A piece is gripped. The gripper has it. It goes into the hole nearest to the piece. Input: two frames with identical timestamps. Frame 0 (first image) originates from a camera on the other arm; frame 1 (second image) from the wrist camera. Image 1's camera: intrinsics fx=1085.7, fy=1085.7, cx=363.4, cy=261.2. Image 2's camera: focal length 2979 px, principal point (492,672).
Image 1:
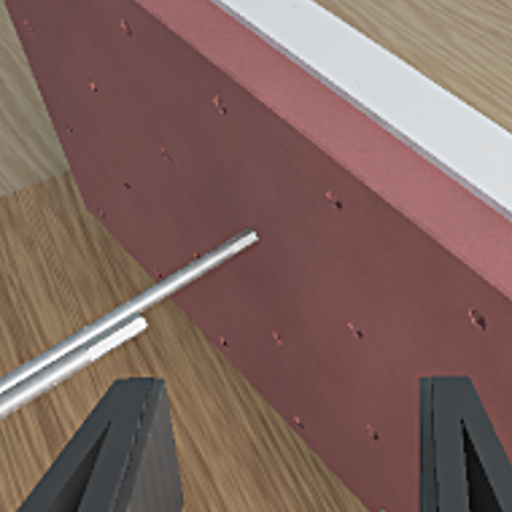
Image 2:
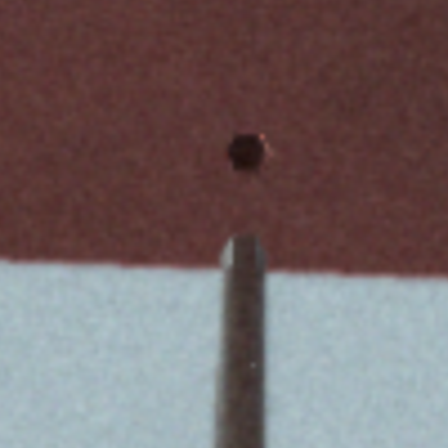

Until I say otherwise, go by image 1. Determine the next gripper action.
It's lined up and straight, so push it straight in.
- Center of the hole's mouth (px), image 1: (334,200)
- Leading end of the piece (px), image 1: (142,319)
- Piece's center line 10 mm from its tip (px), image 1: (86,353)
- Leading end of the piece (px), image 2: (244,252)
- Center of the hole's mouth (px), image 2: (247,153)
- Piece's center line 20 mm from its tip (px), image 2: (242,317)
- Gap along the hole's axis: 38.2 mm
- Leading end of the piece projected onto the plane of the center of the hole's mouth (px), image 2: (247,153)
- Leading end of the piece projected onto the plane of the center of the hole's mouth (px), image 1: (334,200)
